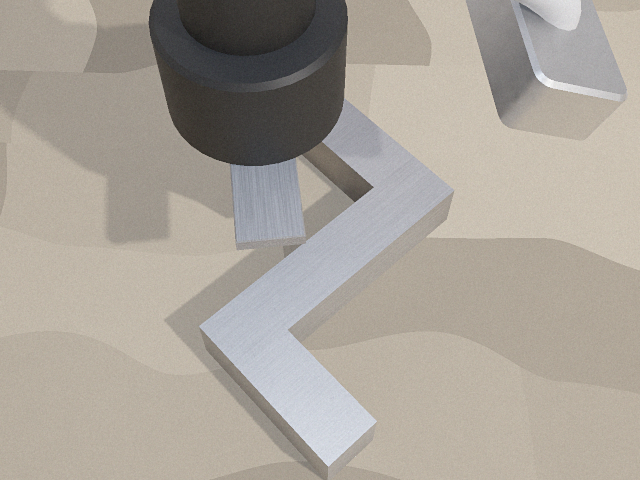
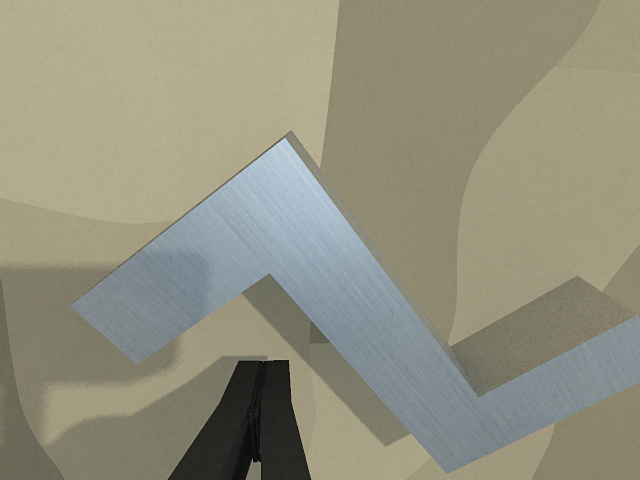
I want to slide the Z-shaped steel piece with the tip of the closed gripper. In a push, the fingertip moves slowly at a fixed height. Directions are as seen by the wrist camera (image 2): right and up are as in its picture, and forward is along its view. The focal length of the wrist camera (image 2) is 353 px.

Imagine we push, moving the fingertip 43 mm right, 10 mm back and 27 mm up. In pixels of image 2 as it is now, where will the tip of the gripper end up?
(396, 311)

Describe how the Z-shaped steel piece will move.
It slides along with almost no turn.

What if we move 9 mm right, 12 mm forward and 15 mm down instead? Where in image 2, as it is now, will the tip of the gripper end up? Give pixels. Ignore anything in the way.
(294, 411)

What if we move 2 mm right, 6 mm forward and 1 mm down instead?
(274, 380)
